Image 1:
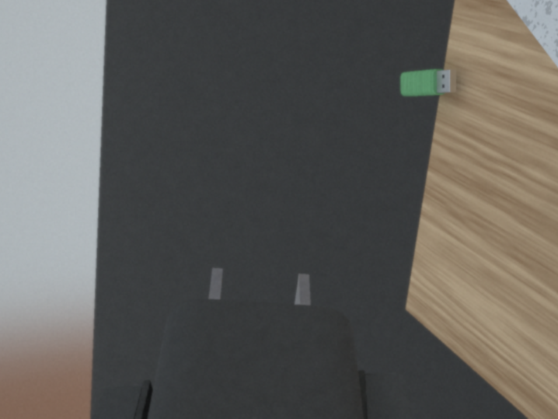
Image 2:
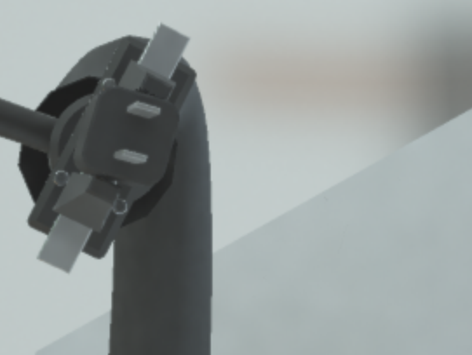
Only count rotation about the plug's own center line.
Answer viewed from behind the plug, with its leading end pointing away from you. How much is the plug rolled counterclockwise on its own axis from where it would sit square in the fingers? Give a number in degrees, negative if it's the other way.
-11

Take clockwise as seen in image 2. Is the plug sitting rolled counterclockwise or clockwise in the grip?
counterclockwise
